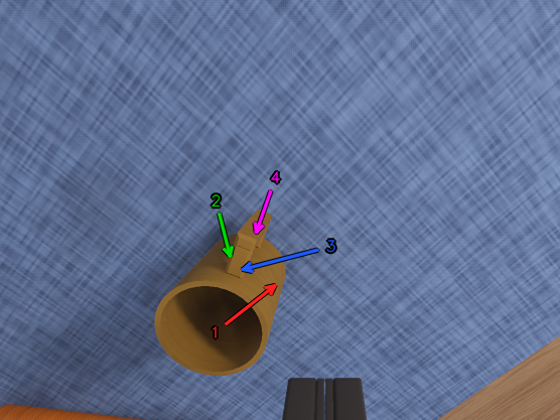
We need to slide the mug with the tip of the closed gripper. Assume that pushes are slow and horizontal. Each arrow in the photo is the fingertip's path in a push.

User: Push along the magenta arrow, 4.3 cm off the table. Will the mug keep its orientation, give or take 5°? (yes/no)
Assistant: yes
